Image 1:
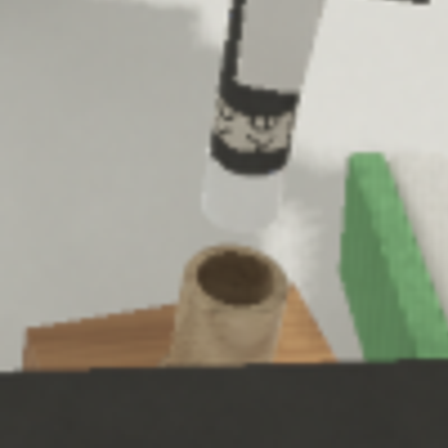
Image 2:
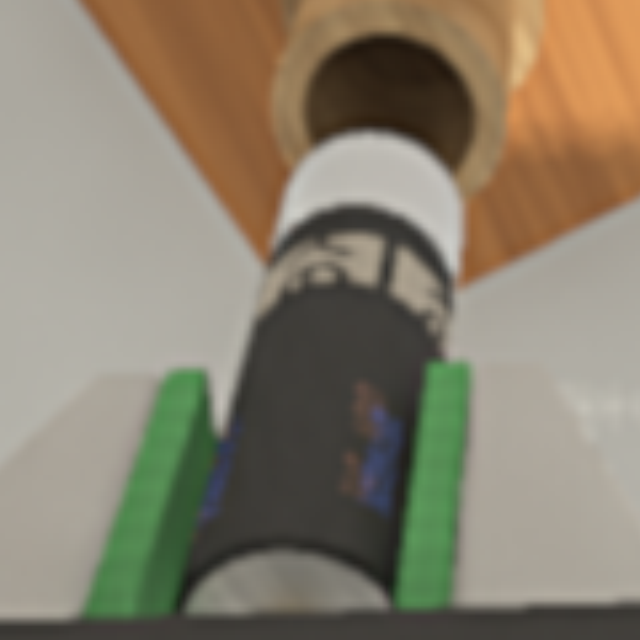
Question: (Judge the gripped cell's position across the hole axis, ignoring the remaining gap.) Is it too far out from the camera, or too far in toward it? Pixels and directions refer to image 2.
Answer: Too far out from the camera, 1.2 mm.
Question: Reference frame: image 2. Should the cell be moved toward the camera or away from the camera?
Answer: toward the camera
